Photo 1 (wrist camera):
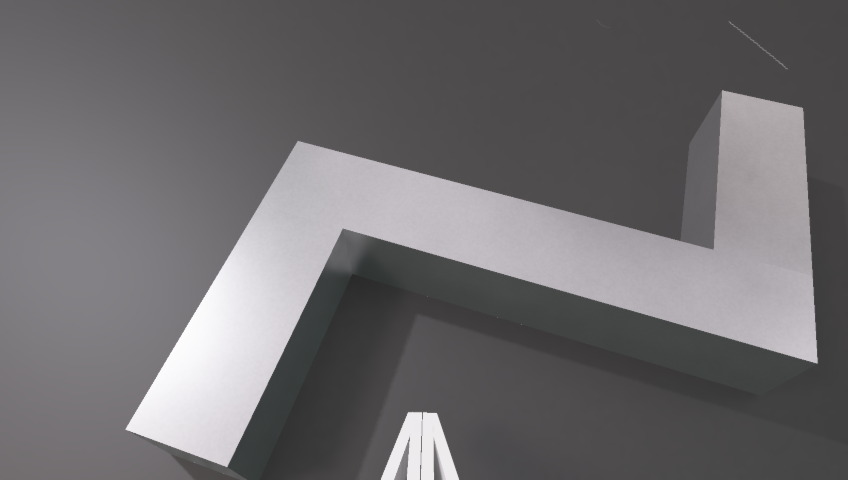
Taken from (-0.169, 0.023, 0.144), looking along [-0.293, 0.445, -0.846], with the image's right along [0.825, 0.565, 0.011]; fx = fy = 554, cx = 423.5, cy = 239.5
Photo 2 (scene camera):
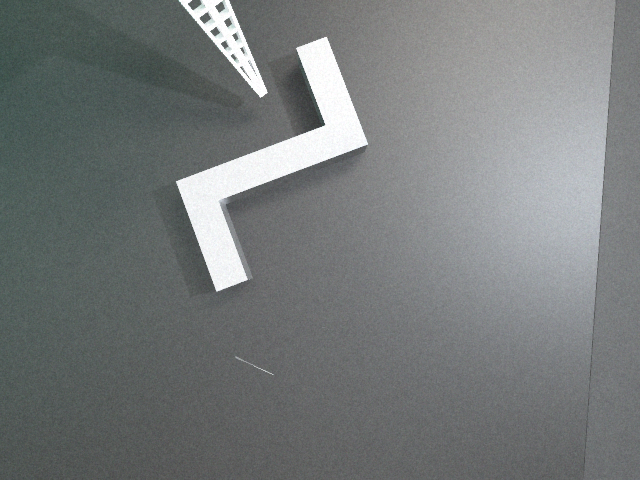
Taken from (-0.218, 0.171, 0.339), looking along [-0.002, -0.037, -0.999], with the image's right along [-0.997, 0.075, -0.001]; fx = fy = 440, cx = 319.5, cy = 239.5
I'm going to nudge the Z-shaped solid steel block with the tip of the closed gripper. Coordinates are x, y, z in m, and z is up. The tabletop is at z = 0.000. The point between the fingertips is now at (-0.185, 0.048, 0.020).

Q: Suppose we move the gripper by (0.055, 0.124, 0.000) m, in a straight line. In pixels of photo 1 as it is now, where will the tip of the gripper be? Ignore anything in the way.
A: (824, 175)

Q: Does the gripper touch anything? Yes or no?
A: Yes

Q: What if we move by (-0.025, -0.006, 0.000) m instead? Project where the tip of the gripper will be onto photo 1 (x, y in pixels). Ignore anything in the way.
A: (314, 383)

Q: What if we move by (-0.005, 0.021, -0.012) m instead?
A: (452, 358)
